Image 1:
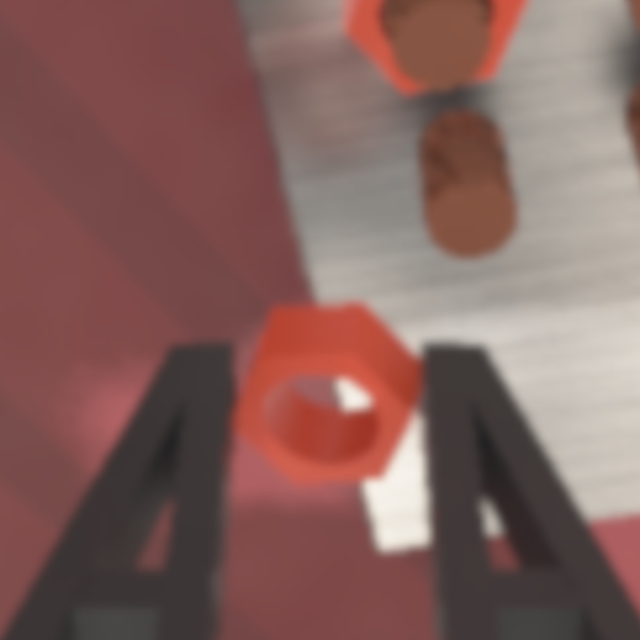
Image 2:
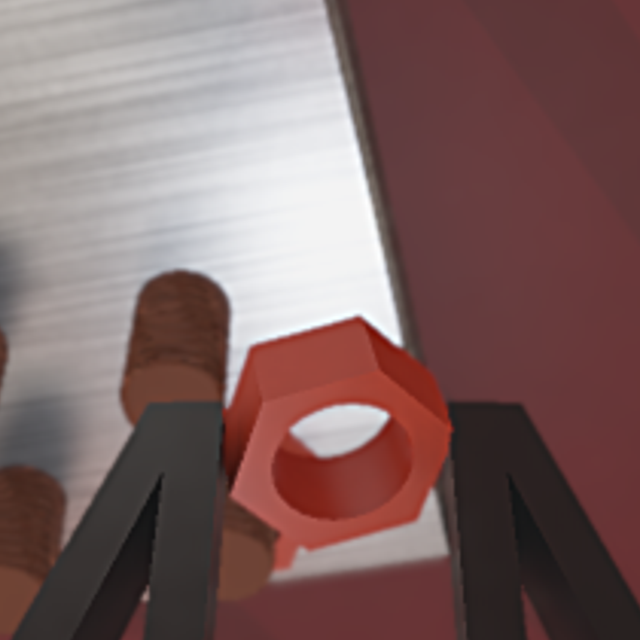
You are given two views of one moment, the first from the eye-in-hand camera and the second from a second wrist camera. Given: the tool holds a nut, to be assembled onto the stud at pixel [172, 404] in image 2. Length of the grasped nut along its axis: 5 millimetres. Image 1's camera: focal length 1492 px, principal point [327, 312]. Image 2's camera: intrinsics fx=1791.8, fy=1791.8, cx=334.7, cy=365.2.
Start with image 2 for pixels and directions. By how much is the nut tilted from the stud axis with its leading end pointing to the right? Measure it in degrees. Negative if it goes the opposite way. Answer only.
-10
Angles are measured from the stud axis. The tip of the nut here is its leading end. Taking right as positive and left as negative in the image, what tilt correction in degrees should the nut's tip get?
10°
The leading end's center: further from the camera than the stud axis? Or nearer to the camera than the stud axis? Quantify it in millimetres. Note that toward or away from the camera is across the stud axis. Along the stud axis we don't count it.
Nearer, 6.3 mm
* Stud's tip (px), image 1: [471, 222]
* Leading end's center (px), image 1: [336, 365]
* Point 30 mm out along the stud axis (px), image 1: [522, 579]
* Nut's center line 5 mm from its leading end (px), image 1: [321, 419]
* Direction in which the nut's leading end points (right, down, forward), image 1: [0.17, -0.60, 0.78]
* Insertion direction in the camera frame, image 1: [0.00, -0.59, 0.81]
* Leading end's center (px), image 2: [325, 401]
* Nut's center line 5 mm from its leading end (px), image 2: [342, 463]
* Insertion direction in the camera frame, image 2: [0.00, -0.59, 0.81]
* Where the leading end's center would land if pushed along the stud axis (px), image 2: [325, 319]
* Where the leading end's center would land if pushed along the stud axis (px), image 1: [335, 296]
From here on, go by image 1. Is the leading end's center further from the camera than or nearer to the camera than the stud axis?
Further
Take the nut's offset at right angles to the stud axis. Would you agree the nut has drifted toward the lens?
No
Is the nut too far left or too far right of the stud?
left
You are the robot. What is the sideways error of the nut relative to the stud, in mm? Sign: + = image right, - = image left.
-8.9 mm
